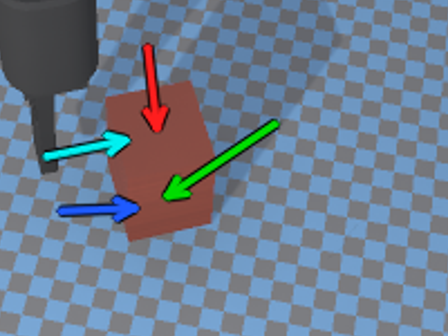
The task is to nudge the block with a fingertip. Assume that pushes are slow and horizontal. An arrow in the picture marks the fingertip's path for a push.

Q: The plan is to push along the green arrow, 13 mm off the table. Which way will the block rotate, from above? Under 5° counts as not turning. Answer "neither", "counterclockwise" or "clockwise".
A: clockwise
